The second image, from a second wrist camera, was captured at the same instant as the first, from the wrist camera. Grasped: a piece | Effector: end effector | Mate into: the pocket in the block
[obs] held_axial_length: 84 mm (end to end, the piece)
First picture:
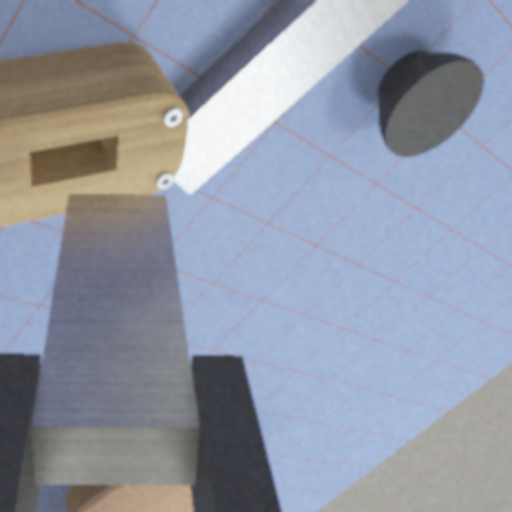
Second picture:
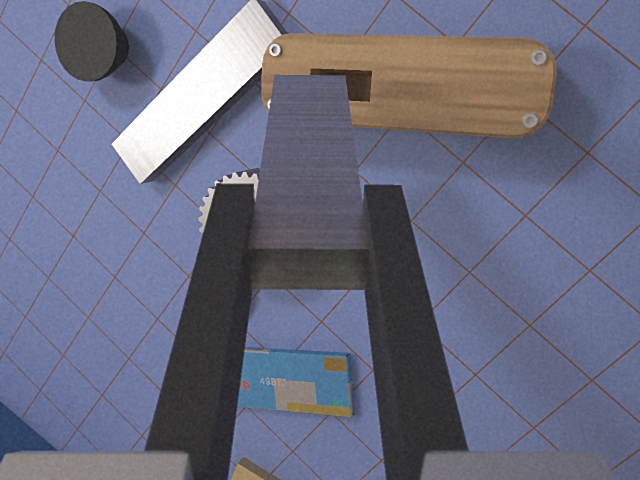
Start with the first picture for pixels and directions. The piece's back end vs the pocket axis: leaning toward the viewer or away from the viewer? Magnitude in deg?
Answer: Toward, 29°
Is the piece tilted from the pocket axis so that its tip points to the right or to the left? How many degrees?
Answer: Right, 10°
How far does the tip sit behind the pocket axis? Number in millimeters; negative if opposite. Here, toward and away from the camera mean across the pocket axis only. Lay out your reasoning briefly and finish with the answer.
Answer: The first picture: tip at (117, 215), pocket at (74, 161)
The second picture: tip at (309, 90), pocket at (339, 84)
Let g be the gap along the axis, d the offset away from the first picture's camera, and s the offset to the right in the first picture
s ≈ 2.8 mm
In the first picture it looks 13.5 mm out along the axis: 0.67 g + 0.74 d - 0.01 s = 13.5
In the second picture it looks 2.7 mm across the axis (down is positive): -0.88 d + 0.47 s = 2.7
Solving: g = 21.9 mm, d = -1.6 mm
Answer: -1.6
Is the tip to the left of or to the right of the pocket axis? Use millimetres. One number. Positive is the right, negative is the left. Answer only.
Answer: 2.8
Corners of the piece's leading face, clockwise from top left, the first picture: (68, 193), (166, 194), (164, 235), (69, 234)
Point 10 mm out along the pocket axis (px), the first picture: (89, 190)
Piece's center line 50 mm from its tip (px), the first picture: (116, 327)
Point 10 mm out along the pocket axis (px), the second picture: (329, 83)
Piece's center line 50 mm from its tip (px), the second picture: (309, 173)
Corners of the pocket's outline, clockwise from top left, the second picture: (310, 68), (372, 70), (369, 101), (308, 98)
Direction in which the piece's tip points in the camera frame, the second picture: [-0.01, -0.58, 0.82]
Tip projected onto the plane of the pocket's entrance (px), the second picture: (333, 92)
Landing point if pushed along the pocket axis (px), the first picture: (83, 150)
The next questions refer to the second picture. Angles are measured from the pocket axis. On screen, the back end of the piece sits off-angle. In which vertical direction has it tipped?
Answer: Down
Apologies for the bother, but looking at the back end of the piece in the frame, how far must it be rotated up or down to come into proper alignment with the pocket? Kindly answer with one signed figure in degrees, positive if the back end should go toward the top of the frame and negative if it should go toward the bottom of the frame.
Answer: +20°
